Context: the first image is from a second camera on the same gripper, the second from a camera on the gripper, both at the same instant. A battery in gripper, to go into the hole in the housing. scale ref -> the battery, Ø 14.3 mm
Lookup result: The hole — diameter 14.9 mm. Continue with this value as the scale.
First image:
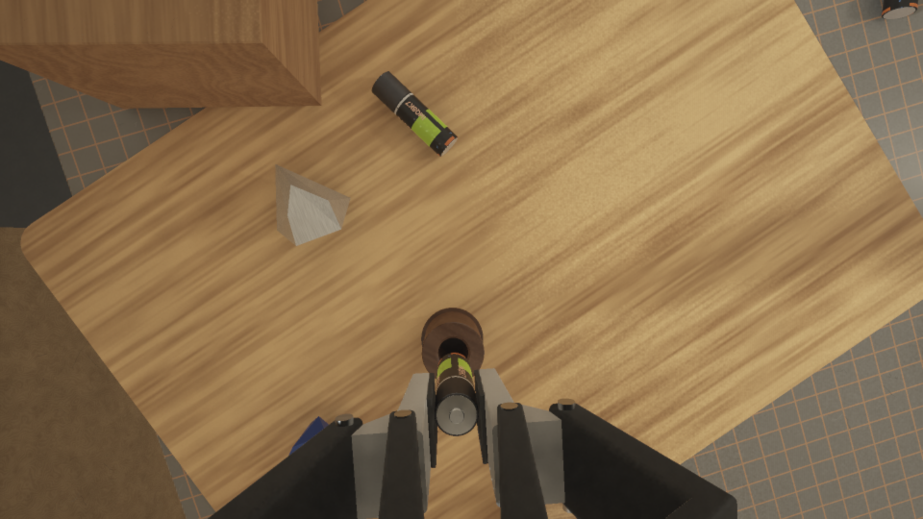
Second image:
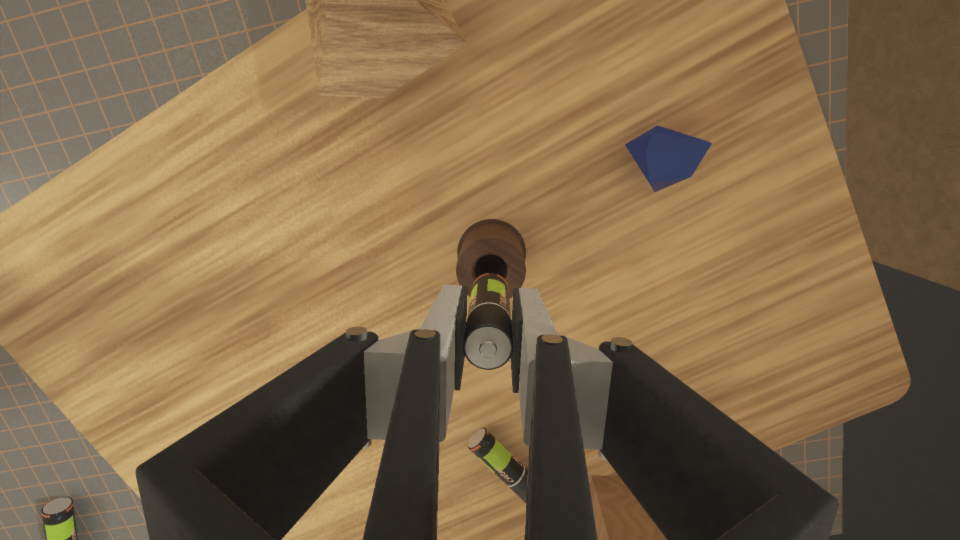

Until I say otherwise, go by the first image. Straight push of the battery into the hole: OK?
Yes. It's lined up and straight, so guide it straight in.
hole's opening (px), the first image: (453, 353)
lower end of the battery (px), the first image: (453, 368)
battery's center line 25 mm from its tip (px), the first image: (455, 388)
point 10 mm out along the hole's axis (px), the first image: (453, 358)
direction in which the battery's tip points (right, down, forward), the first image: [-0.04, -0.05, 1.00]
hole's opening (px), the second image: (490, 271)
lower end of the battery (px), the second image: (490, 290)
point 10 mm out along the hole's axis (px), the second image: (490, 278)
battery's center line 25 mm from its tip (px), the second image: (489, 314)
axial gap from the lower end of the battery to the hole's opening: 25.8 mm
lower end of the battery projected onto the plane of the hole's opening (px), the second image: (491, 271)
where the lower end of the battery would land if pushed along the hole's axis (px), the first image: (453, 353)
